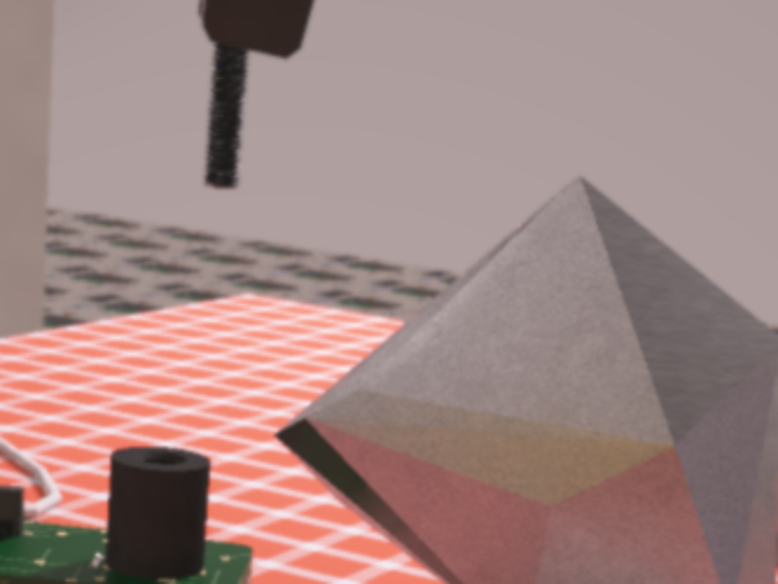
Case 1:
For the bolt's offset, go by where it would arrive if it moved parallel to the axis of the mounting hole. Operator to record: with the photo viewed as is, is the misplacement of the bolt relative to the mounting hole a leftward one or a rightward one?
Rightward

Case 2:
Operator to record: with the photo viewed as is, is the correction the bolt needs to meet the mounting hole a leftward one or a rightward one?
Leftward

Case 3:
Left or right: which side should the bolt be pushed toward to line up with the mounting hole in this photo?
left

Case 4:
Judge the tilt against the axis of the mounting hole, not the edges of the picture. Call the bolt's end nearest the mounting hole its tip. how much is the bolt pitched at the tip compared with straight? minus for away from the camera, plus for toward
-6°

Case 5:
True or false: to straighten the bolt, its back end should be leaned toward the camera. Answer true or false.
false
